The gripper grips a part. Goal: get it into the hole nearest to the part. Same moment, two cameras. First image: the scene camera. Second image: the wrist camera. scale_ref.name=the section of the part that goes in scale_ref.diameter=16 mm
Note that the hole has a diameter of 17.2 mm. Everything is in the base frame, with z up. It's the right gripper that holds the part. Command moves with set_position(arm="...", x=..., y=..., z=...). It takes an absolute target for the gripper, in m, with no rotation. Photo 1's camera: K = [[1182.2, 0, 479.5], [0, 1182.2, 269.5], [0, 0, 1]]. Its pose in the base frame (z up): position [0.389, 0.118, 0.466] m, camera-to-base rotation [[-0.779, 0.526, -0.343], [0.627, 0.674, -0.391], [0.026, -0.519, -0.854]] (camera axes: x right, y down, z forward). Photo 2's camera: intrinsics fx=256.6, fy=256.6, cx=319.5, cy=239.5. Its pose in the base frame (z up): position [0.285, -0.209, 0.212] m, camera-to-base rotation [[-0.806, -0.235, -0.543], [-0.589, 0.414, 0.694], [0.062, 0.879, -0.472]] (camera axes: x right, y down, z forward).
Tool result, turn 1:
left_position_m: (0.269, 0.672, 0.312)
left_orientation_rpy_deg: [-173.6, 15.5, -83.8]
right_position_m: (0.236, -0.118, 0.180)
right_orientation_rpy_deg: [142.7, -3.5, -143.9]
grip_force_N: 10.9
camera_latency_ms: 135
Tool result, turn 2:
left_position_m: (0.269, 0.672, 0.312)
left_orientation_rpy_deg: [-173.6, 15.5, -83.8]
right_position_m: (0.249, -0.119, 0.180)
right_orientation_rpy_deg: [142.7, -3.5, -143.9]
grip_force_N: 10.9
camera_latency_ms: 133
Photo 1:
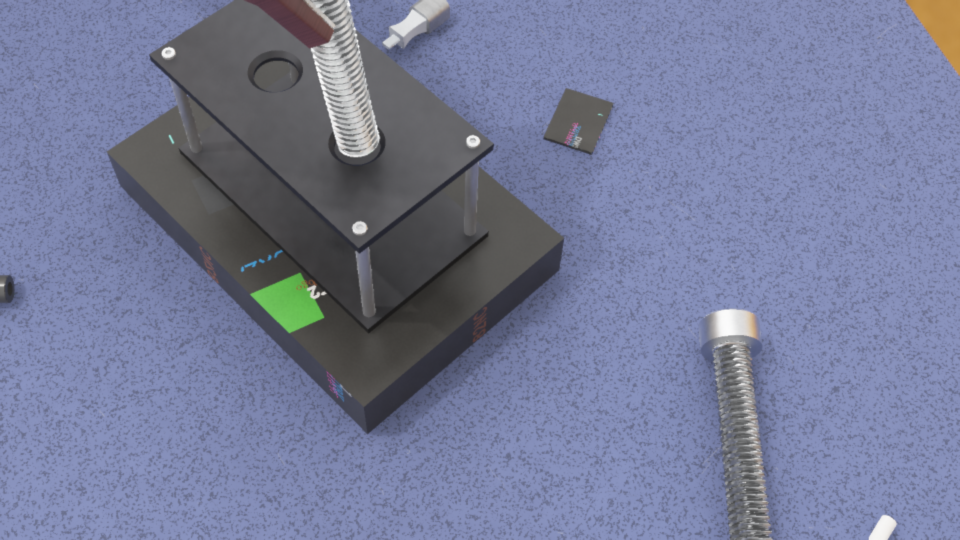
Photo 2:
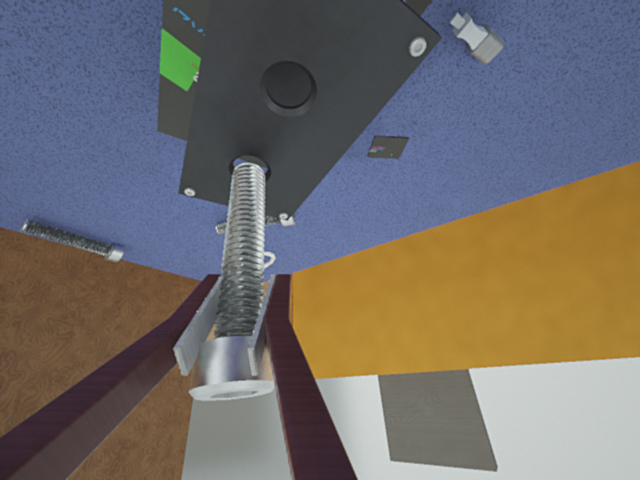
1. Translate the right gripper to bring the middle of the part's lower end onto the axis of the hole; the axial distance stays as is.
set_position(arm="right", x=0.249, y=-0.120, z=0.180)

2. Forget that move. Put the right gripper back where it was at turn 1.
set_position(arm="right", x=0.236, y=-0.118, z=0.180)
